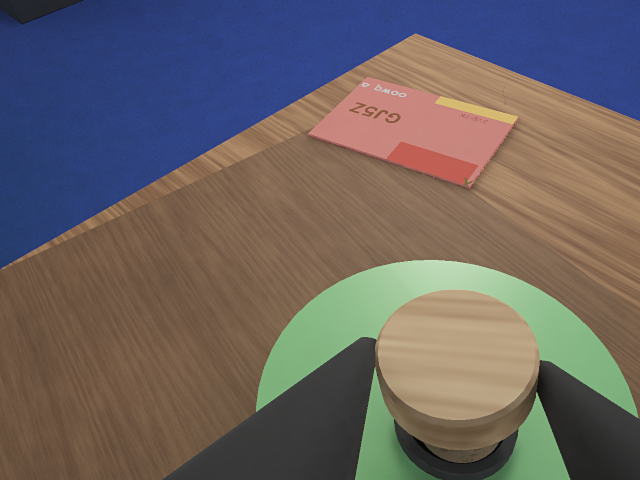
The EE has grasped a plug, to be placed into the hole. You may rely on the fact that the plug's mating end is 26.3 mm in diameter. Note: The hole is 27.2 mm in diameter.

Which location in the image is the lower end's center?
[459, 422]
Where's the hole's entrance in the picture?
[455, 415]
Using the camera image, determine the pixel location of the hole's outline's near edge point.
[447, 461]
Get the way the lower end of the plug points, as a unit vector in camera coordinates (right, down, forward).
[0.20, 0.69, 0.69]
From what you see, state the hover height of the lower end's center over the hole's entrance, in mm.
1.5
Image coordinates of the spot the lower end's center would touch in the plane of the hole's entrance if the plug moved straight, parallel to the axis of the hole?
[458, 424]
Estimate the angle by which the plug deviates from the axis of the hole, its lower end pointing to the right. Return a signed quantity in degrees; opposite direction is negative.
7
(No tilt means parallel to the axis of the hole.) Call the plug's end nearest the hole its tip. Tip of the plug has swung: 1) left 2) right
2
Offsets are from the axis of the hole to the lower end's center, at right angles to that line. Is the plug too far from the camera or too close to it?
Too close to the camera, by 2.6 mm.
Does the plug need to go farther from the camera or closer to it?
Farther from the camera, by 2.6 mm.
